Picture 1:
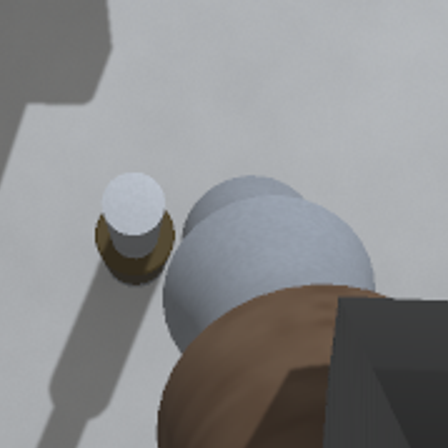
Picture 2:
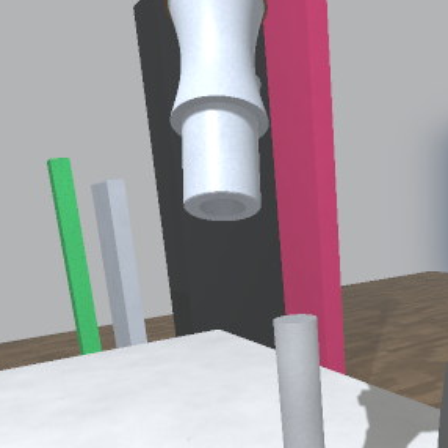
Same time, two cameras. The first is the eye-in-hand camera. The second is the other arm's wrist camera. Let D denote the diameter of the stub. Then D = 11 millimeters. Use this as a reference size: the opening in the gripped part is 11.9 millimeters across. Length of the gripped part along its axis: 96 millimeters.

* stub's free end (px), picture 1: (133, 203)
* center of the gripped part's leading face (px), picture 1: (249, 241)
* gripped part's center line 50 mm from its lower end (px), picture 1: (303, 402)
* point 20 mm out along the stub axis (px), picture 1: (132, 186)
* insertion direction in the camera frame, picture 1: [0.03, 0.03, 1.00]
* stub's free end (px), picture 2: (295, 318)
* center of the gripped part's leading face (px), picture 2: (222, 207)
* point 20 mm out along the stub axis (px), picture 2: (289, 237)
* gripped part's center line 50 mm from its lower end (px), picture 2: (217, 26)
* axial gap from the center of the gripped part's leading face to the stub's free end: 28 mm
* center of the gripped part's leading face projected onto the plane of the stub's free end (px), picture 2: (233, 315)
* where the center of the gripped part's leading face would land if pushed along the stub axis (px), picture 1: (230, 255)

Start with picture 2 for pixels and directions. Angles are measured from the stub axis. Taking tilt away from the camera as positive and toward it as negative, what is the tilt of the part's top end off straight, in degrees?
+22°

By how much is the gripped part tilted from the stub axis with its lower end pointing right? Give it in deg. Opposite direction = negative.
-3

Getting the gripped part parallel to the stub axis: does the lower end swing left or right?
right

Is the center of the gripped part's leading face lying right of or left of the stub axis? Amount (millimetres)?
left, 16 mm

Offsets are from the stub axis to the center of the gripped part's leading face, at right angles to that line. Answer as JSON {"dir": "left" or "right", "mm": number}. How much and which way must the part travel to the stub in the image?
{"dir": "right", "mm": 16}

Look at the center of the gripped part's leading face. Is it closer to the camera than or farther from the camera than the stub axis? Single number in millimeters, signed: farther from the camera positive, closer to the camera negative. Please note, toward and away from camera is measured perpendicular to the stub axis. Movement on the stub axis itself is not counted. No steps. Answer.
11

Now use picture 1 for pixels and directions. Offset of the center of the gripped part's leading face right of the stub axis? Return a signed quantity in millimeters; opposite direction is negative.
17

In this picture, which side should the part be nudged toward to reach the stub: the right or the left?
It should be nudged toward the left.
